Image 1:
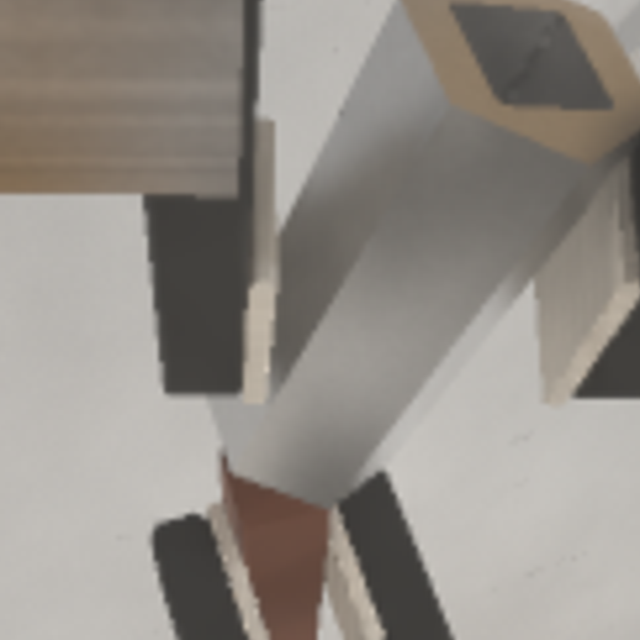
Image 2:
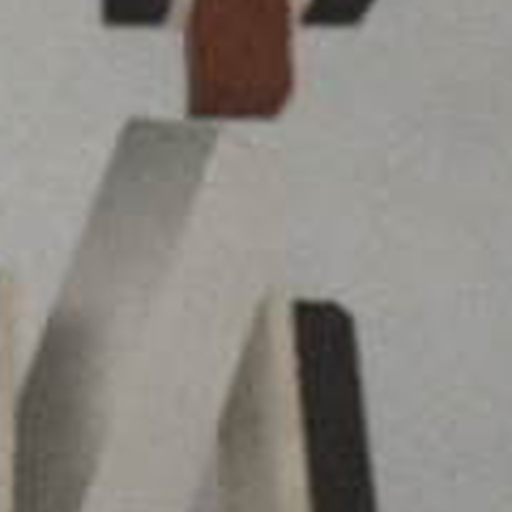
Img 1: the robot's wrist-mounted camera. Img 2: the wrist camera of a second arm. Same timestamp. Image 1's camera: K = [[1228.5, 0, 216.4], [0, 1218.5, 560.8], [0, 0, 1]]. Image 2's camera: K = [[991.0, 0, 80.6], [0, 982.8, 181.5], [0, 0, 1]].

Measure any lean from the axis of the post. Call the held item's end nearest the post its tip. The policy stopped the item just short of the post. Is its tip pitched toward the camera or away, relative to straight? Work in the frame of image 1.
Its tip is pitched toward the camera.
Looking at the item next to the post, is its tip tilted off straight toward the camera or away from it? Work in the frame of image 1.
Its tip is tilted off toward the camera.
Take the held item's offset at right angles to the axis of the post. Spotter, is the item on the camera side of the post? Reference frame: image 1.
No
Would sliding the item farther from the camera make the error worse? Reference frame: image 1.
Yes
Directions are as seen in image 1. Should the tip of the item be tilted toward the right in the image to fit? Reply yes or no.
yes
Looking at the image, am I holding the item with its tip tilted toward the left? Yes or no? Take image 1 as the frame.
Yes
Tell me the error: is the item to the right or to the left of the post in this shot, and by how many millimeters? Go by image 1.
To the right, 2.0 millimeters
